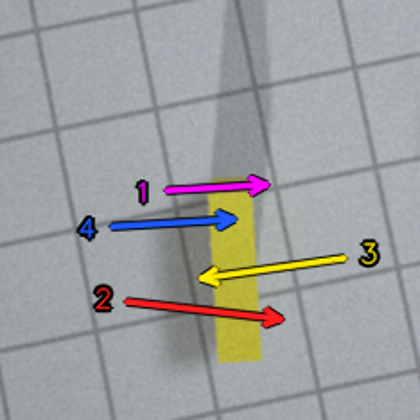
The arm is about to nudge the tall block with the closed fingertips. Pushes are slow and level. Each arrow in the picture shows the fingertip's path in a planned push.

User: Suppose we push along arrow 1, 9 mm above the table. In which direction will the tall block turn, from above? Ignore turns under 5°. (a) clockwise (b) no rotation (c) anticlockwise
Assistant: a

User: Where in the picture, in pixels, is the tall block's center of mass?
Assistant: (233, 258)
